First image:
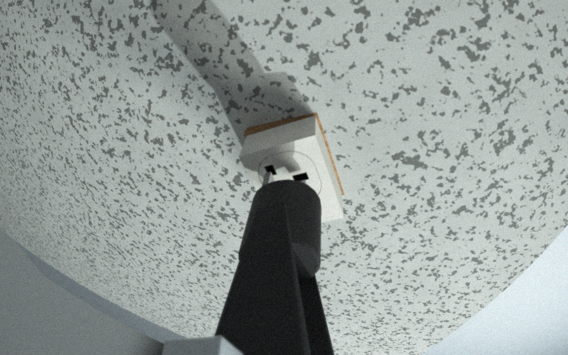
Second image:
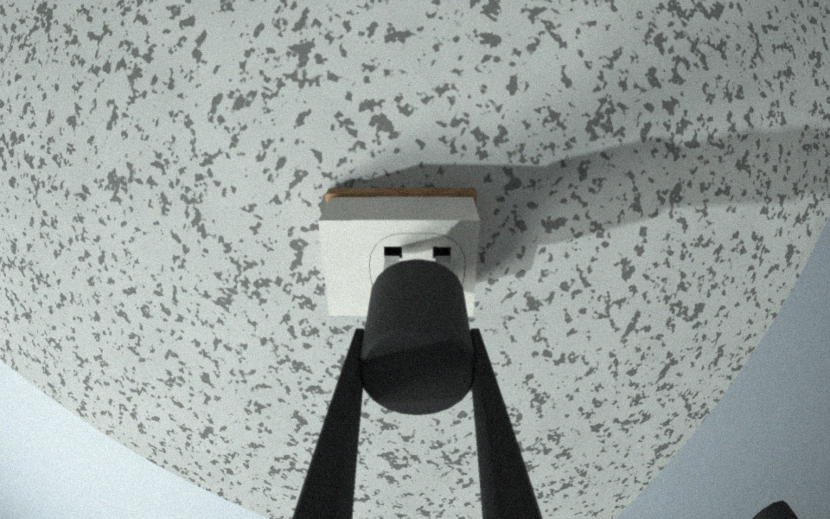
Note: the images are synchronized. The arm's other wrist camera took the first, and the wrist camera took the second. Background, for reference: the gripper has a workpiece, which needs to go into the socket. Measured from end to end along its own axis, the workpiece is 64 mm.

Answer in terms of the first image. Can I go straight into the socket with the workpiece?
Yes. It's lined up and straight, so slide it straight in.
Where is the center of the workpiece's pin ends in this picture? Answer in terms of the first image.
[289, 185]
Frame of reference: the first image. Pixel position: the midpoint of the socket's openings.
[289, 180]
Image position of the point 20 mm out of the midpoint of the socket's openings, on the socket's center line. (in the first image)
[287, 199]
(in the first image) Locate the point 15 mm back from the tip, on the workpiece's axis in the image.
[287, 200]
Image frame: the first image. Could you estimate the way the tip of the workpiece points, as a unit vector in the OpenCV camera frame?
[0.10, -0.58, 0.81]
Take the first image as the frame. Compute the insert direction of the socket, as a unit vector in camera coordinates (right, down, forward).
[0.08, -0.58, 0.81]
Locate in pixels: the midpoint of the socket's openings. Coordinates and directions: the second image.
[417, 270]
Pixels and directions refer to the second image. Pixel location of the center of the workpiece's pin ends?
[417, 278]
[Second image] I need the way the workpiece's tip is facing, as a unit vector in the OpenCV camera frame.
[0.00, -0.47, 0.88]
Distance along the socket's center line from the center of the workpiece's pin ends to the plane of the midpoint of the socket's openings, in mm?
6.1 mm
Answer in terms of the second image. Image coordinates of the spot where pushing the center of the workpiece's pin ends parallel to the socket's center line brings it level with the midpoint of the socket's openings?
[417, 271]
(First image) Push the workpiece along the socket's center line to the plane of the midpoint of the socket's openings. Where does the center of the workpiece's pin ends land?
[290, 180]
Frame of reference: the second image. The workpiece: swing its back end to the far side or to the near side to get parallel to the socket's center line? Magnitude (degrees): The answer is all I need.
Far side, 0.6°
